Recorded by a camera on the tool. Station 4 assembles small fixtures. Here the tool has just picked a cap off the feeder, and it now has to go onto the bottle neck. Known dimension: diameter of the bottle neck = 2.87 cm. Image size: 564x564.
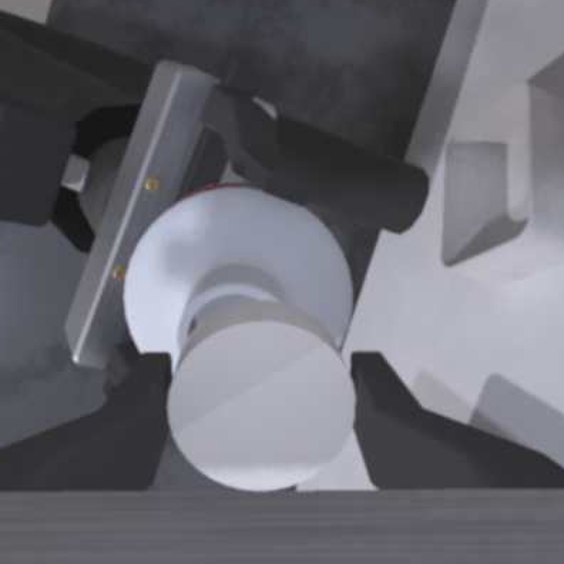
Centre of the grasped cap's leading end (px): (260, 379)
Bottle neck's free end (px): (235, 340)
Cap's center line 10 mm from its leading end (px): (261, 403)
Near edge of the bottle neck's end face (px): (236, 286)
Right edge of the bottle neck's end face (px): (292, 341)
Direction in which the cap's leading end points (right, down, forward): [-0.03, -0.26, 0.96]
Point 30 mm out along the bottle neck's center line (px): (230, 401)
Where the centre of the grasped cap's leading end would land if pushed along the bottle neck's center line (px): (259, 341)
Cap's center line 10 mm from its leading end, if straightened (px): (260, 403)
